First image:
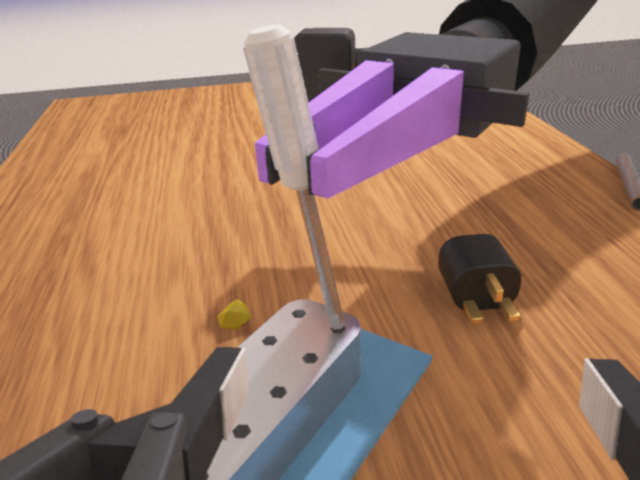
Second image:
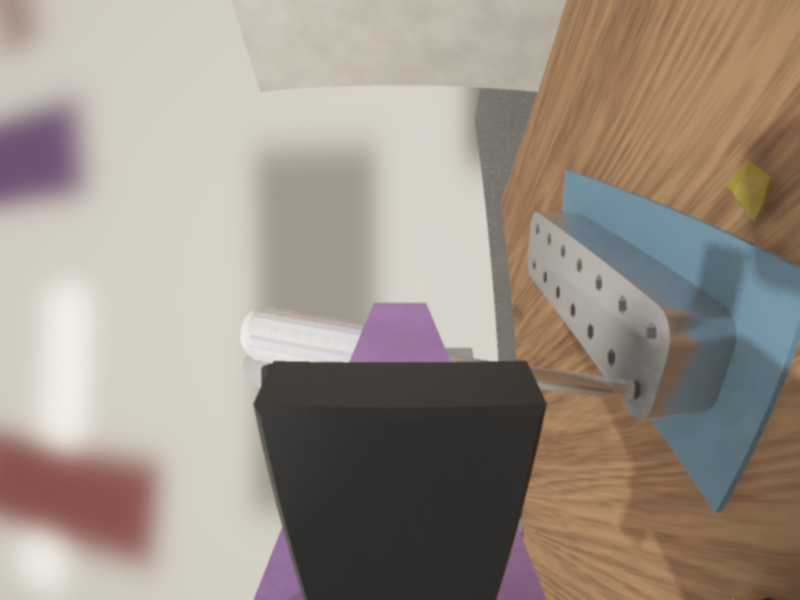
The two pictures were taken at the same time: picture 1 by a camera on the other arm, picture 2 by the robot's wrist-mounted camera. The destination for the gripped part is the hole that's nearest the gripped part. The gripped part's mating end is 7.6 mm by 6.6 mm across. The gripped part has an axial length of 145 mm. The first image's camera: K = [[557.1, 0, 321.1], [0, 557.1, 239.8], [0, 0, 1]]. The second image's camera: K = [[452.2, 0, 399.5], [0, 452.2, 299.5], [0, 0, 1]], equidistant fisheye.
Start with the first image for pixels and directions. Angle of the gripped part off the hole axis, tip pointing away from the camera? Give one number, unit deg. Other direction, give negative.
0.1
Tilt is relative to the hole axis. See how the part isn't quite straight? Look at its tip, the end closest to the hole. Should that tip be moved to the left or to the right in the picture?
Left
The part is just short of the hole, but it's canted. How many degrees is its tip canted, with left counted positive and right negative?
-9.3°
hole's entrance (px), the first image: (338, 328)
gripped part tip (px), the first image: (337, 325)
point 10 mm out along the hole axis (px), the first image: (337, 313)
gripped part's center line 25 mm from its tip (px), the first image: (328, 285)
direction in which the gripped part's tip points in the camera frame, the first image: [0.20, 0.84, 0.50]
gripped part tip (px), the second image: (631, 390)
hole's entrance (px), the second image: (636, 389)
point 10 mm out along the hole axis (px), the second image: (613, 391)
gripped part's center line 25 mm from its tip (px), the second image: (573, 382)
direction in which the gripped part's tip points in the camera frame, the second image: [0.99, 0.16, -0.03]
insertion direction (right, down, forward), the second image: [1.00, 0.00, 0.00]
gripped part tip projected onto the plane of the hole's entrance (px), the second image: (636, 389)
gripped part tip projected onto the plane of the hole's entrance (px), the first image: (338, 328)
